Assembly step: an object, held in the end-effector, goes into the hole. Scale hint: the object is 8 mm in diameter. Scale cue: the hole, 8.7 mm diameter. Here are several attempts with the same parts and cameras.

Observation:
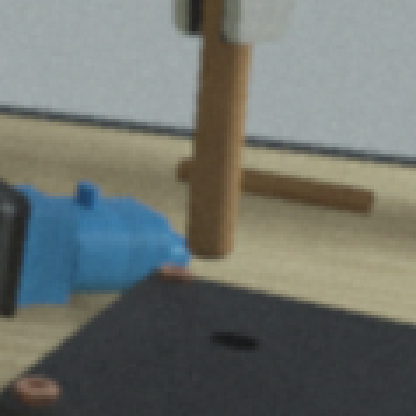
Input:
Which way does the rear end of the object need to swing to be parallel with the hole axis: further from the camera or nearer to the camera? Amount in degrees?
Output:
0 deg
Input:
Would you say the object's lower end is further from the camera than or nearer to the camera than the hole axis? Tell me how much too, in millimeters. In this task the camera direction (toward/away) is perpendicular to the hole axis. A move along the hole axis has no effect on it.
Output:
further, 8.1 mm
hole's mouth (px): (233, 340)

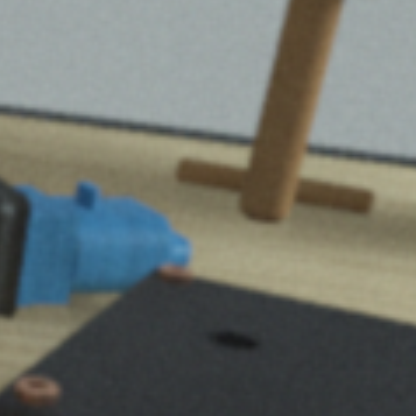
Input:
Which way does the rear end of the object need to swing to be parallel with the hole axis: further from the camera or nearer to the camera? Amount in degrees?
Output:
nearer, 3 deg
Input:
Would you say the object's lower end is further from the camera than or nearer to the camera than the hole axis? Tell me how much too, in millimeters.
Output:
nearer, 1.3 mm
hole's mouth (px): (233, 340)

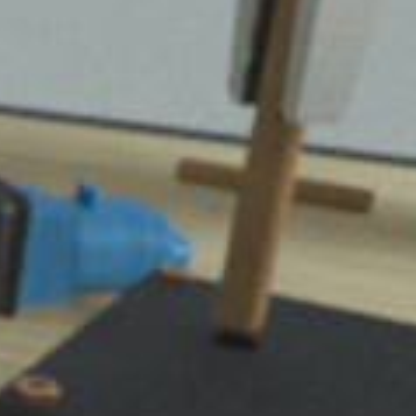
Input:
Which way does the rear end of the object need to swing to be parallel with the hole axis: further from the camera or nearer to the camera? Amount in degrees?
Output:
0 deg
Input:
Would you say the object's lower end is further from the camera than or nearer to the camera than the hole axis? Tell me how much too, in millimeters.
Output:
0.0 mm
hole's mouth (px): (233, 340)

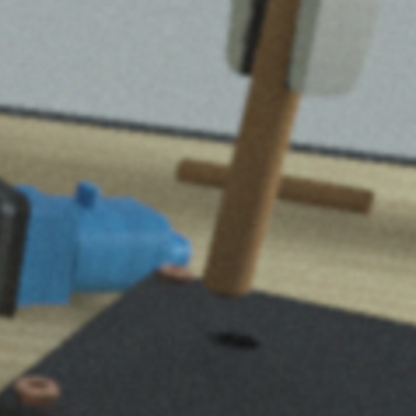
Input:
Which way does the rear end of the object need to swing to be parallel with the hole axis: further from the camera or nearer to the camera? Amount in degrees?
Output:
further, 8 deg
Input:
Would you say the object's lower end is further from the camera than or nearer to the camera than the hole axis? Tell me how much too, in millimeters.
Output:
further, 2.6 mm
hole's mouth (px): (233, 340)
